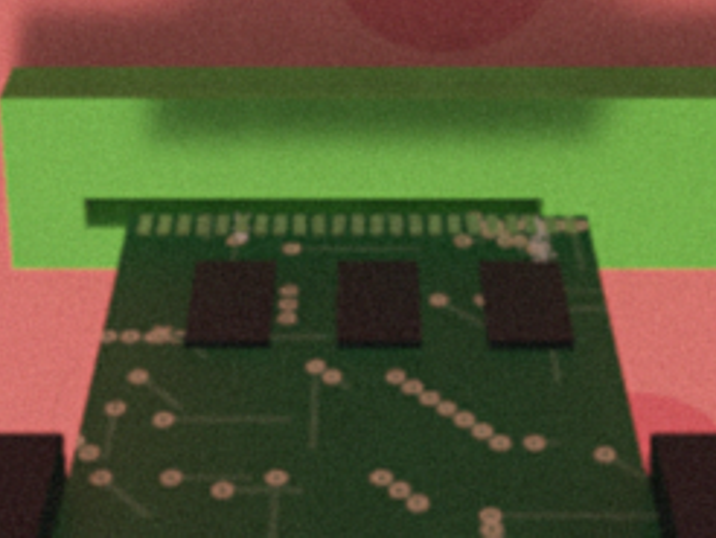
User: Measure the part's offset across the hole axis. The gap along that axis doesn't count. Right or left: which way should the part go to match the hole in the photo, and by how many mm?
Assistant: Left, 4.8 mm
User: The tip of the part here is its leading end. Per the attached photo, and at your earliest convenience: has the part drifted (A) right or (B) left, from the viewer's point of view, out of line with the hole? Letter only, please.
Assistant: A
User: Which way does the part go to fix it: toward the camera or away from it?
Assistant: Away from the camera, 3.1 mm.
